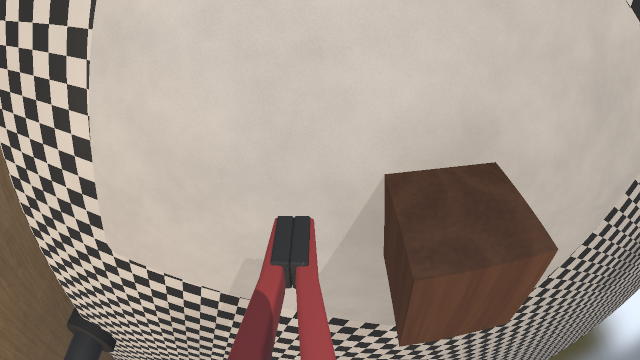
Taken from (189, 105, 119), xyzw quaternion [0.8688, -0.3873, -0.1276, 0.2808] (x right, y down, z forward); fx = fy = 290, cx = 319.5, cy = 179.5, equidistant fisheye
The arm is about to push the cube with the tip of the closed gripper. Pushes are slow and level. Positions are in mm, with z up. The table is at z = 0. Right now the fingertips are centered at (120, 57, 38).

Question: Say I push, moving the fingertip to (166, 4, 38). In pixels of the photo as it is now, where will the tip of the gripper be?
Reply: (458, 229)

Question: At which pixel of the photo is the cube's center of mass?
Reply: (454, 254)

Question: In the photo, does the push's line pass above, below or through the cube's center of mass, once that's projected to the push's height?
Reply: Above it

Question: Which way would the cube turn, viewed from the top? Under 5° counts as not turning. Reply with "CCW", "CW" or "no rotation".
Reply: CW
